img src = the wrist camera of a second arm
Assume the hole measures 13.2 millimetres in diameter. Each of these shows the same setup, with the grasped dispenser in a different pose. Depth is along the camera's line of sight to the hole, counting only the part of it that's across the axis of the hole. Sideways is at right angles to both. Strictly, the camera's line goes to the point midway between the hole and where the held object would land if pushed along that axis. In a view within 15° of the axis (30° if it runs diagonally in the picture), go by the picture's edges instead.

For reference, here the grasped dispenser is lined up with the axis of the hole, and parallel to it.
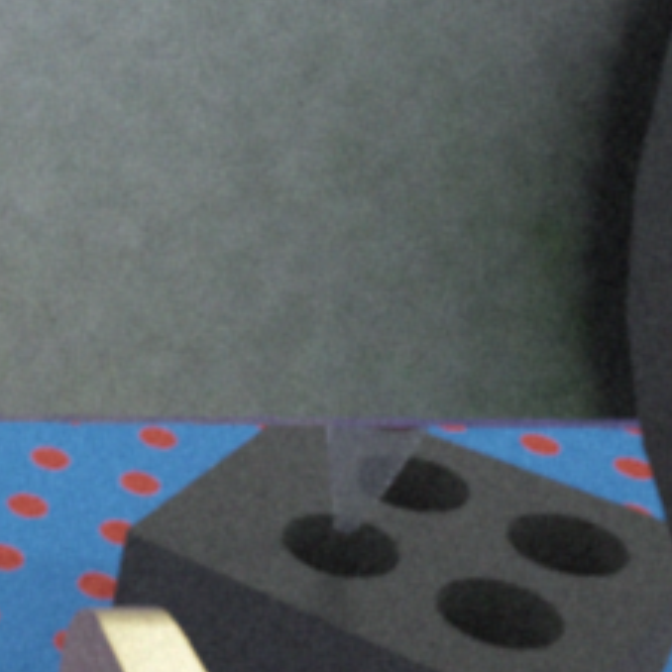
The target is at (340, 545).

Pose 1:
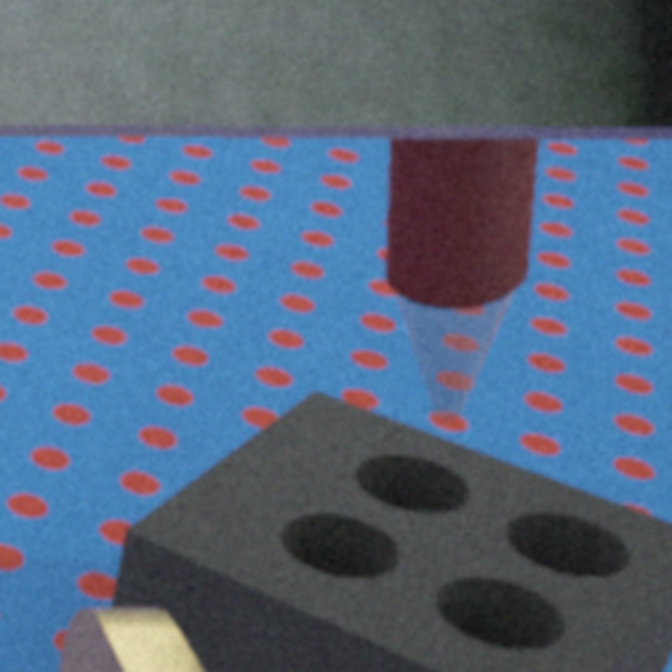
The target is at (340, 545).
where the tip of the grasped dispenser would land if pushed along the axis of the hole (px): (406, 548)

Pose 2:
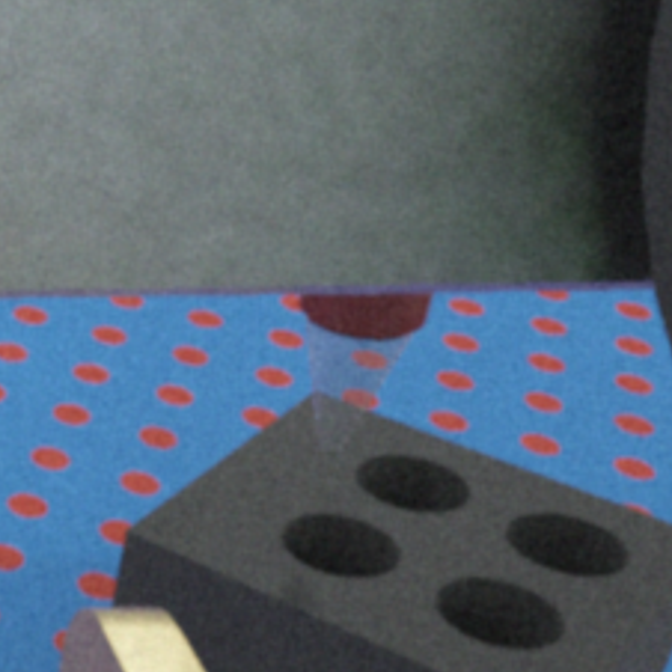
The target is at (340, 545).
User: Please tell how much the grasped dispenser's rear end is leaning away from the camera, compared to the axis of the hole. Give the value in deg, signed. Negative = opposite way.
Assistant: 3
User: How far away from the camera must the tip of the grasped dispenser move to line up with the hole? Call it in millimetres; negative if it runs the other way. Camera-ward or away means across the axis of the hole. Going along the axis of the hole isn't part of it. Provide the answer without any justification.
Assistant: -7.2
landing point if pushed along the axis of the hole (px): (313, 505)

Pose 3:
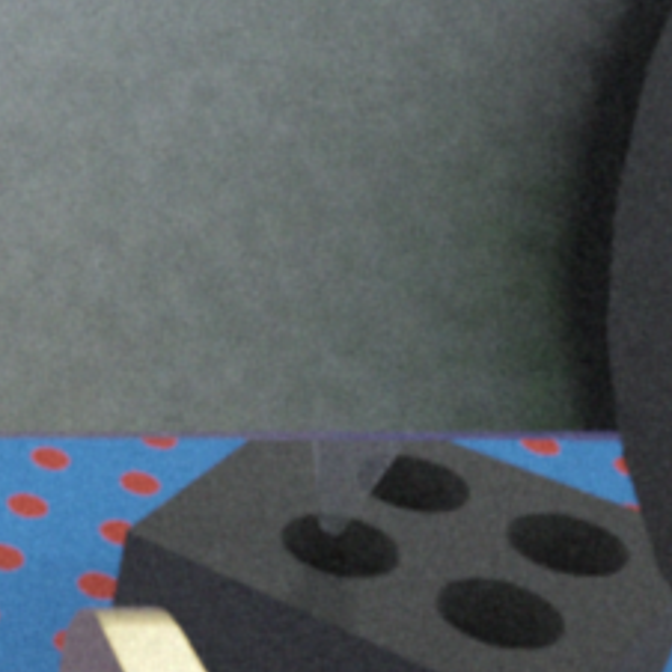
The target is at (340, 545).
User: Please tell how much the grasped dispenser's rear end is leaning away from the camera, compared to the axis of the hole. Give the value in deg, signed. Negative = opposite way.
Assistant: 0
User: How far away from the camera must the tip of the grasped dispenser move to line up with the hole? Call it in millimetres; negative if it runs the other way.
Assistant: -3.0
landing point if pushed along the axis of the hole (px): (330, 529)

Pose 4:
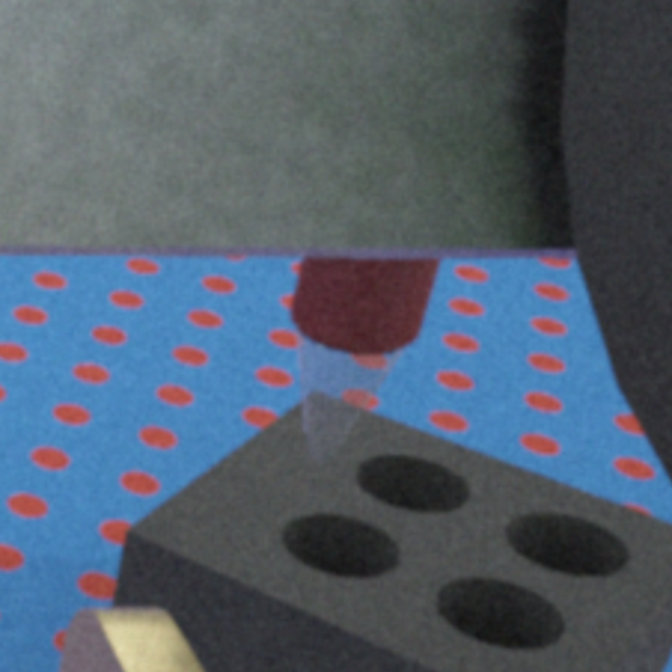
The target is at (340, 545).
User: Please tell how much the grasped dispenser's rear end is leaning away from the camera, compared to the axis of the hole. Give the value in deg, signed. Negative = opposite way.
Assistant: 0
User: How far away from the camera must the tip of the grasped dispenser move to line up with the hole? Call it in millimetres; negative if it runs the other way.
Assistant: -1.3
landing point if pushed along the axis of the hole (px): (299, 529)

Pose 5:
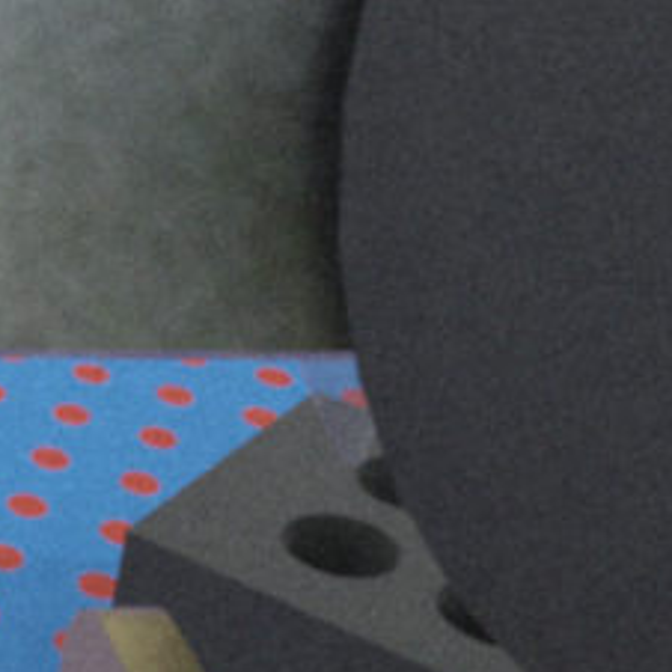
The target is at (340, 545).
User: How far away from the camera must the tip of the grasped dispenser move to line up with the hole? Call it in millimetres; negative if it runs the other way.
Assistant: 1.3
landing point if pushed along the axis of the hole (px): (328, 548)

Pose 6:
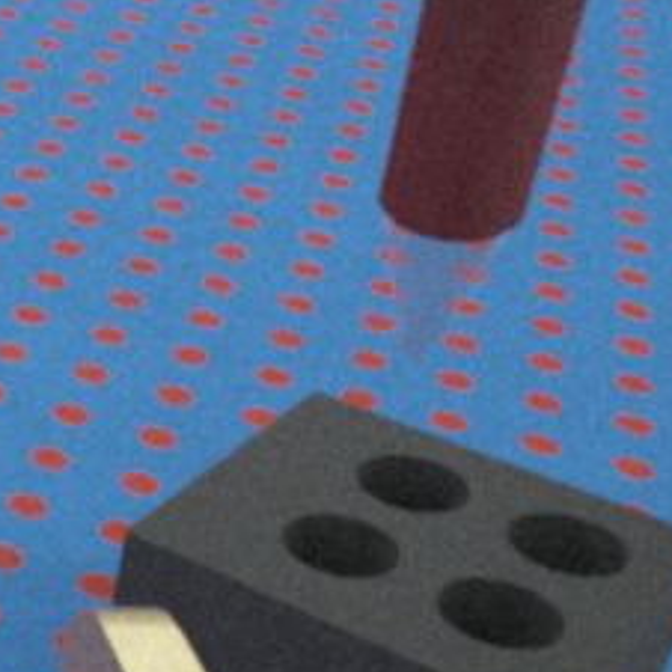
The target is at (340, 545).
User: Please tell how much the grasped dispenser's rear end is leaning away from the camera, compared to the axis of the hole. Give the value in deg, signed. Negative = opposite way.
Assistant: -5
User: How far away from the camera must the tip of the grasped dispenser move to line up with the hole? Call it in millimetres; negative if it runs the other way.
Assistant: 4.4
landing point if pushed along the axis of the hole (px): (350, 569)

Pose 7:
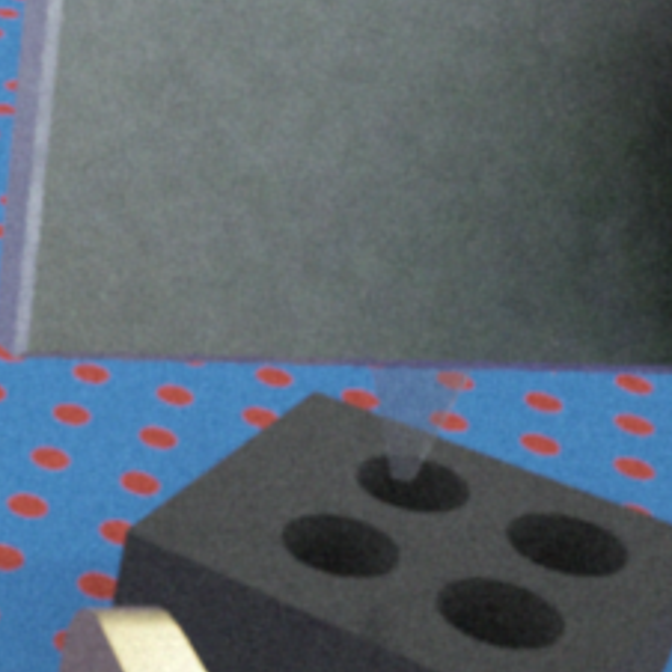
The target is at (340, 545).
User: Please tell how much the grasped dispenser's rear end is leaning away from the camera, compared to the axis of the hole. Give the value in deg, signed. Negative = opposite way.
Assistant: 3
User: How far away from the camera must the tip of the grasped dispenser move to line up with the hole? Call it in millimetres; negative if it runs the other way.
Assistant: -4.5
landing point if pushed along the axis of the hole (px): (385, 534)
